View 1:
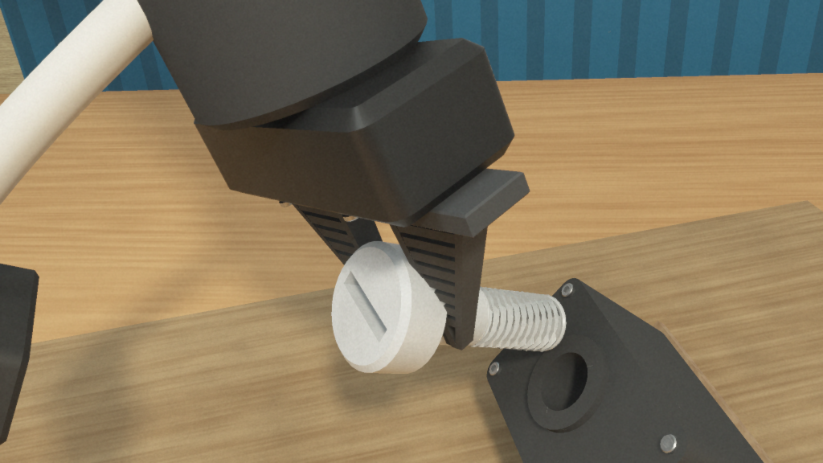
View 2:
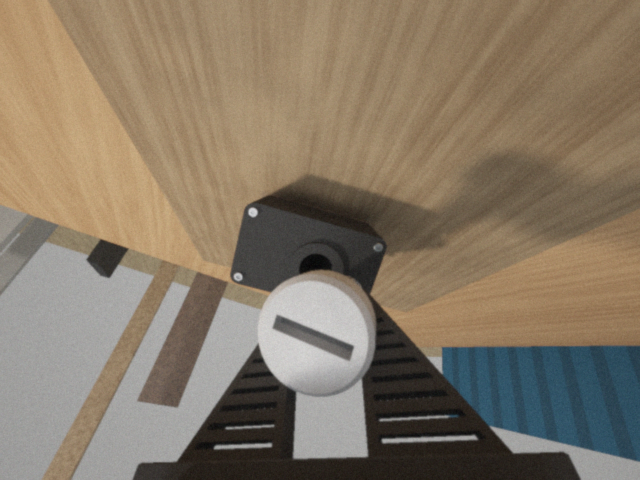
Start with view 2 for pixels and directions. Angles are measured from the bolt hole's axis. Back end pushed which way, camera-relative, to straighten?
Away from the camera.
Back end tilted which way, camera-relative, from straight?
Toward the camera.
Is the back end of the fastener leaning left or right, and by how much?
Left, 12°
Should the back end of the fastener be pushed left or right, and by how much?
Right, 12°
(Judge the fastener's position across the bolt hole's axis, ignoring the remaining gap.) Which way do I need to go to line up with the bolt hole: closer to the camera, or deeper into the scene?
Closer to the camera.
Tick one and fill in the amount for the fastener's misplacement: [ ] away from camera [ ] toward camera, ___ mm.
Away from camera, 14 mm
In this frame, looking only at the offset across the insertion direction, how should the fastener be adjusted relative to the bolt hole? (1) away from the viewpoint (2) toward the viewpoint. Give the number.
2
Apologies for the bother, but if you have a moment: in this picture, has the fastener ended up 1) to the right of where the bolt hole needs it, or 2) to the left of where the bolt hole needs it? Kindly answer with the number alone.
1
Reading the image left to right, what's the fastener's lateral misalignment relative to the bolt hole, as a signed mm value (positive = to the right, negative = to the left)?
+17 mm
